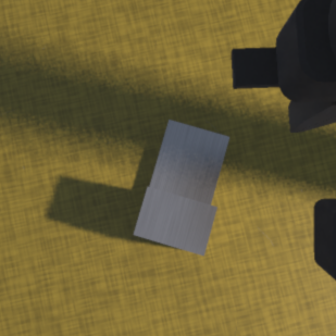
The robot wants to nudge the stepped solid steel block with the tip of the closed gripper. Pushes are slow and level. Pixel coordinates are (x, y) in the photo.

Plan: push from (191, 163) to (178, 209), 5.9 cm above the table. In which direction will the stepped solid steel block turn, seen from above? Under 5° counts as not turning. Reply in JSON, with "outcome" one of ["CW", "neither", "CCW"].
{"outcome": "neither"}

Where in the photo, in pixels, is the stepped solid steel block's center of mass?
(177, 206)
